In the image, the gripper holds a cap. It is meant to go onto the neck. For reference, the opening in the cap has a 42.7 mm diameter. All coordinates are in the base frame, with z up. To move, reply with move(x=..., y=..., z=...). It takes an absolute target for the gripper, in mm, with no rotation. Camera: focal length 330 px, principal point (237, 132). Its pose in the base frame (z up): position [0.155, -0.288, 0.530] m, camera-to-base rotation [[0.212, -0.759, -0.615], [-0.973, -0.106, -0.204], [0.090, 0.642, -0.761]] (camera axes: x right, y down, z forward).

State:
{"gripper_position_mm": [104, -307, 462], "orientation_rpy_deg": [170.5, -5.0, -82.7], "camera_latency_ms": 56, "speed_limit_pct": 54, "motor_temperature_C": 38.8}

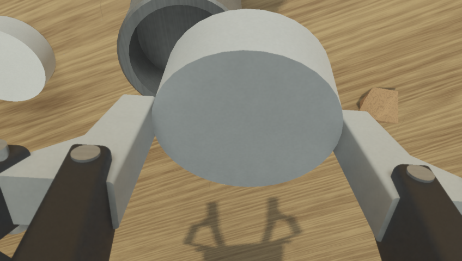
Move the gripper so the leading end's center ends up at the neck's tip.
move(x=103, y=-289, z=448)
